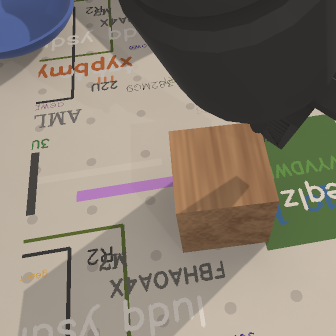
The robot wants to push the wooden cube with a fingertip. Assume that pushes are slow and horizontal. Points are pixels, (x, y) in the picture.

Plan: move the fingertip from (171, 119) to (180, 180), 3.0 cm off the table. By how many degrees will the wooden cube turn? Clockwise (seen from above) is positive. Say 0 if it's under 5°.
-40
